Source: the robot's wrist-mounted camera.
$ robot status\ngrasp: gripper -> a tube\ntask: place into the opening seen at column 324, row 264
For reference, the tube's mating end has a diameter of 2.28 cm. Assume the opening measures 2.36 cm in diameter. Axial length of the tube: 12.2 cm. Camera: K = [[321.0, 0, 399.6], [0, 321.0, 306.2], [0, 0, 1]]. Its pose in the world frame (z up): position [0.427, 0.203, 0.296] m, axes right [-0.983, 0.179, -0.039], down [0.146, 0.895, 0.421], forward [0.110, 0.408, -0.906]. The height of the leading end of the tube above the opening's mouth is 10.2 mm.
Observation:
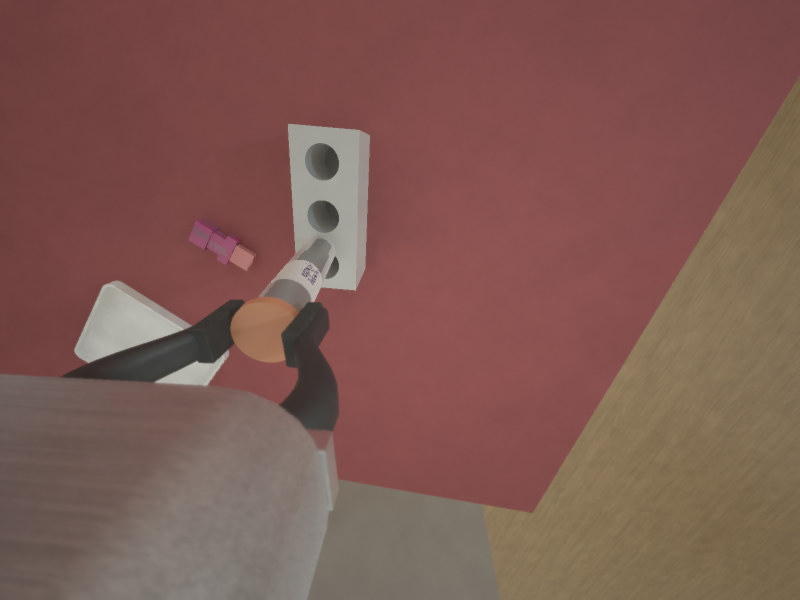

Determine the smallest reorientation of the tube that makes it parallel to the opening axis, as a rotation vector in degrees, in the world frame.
[1, 5, 0]
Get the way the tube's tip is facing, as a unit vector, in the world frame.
[0.09, -0.02, -1.00]
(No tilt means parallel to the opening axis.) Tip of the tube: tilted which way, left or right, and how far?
5° to the left
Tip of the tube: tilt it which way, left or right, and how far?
5° to the right
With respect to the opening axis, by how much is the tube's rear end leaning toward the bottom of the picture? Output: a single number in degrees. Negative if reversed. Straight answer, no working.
0
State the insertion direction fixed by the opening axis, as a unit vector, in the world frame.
[0.00, 0.00, -1.00]
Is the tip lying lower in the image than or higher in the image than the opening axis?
higher
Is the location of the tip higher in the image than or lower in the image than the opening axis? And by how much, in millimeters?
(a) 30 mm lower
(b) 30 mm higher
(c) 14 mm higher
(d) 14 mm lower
c
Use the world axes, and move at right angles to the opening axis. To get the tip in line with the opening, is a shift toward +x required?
yes
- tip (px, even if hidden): (320, 250)
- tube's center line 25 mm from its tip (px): (313, 260)
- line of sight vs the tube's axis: 19 deg
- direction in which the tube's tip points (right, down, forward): [-0.05, -0.43, 0.90]
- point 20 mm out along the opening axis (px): (317, 273)
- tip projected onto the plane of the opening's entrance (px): (323, 247)
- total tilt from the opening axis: 5 deg
